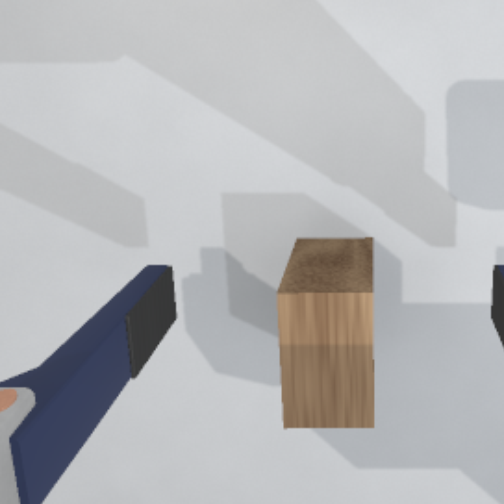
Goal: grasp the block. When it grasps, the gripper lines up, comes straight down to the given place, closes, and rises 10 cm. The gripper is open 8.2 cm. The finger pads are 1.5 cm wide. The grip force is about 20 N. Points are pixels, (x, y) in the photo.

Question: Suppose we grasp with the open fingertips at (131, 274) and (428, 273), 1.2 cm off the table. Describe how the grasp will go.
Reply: It's held firmly, and lifts cleanly.
